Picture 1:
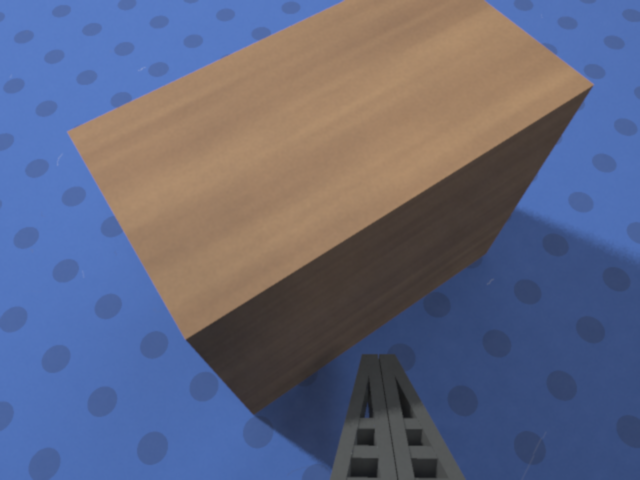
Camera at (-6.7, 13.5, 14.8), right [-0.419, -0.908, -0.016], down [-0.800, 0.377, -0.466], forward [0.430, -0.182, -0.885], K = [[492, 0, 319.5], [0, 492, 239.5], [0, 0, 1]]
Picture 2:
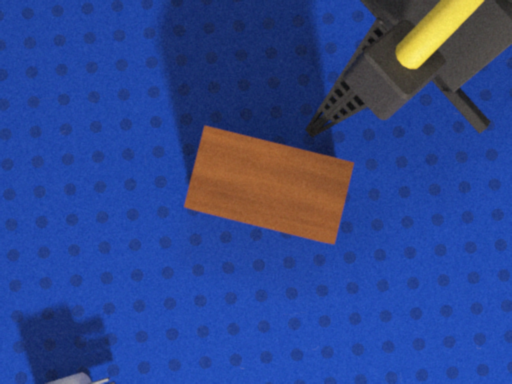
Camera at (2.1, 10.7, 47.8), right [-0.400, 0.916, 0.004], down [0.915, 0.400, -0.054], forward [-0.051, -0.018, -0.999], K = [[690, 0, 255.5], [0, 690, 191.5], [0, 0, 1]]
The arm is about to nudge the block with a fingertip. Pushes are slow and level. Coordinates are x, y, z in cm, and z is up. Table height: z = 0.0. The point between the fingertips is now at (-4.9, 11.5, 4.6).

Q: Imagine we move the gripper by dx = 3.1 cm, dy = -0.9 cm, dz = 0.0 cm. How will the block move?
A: It slides along with almost no turn.

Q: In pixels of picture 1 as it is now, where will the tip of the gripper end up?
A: (349, 230)
